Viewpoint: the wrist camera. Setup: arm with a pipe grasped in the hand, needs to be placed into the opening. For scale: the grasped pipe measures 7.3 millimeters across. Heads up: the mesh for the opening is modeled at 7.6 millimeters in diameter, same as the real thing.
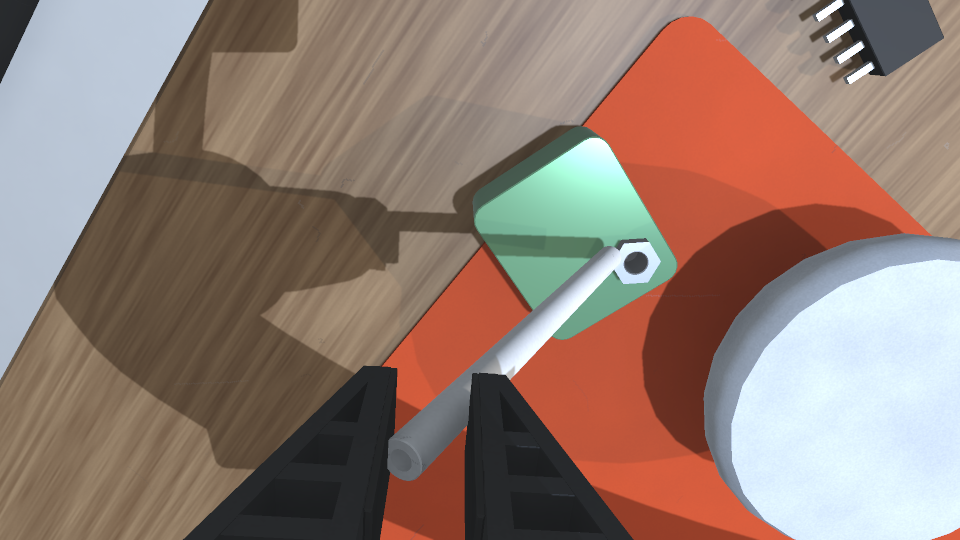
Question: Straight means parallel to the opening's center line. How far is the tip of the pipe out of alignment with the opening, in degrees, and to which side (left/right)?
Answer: 28 degrees, right

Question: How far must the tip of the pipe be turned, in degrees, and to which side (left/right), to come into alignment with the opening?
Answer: 28 degrees, left

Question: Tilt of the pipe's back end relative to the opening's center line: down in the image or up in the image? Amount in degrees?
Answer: 2° up

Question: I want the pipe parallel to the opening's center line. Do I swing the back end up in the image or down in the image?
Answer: down

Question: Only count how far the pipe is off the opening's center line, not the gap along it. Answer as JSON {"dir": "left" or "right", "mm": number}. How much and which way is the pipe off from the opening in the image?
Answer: {"dir": "left", "mm": 10}

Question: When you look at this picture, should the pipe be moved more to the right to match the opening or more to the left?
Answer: right

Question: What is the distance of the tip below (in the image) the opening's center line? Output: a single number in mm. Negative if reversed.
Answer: -4

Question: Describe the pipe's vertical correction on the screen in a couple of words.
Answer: Move it down

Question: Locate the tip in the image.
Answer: (609, 257)

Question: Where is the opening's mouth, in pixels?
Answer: (636, 263)

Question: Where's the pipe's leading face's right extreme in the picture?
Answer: (621, 258)

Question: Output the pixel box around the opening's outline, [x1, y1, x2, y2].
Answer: [624, 252, 647, 274]

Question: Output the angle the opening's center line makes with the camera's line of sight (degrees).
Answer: 25

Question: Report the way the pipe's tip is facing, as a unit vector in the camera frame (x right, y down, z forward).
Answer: [0.44, -0.27, 0.86]

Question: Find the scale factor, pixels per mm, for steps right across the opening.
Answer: 3.0

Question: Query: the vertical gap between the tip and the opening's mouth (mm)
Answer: 6

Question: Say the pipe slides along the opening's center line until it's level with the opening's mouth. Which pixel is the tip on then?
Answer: (605, 251)

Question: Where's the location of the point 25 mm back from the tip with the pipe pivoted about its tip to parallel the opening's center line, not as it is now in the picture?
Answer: (629, 286)
